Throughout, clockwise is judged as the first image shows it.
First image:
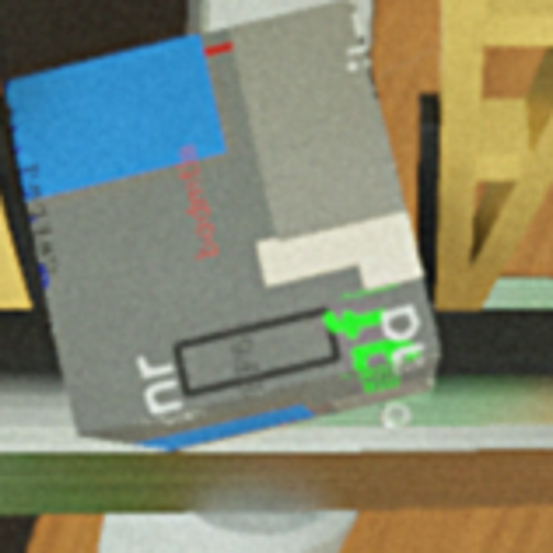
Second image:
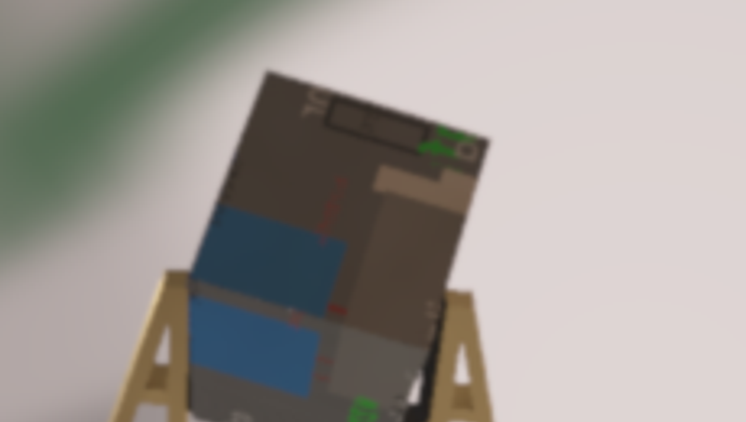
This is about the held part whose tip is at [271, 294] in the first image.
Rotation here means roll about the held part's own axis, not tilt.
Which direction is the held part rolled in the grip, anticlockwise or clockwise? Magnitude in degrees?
Anticlockwise, 14°
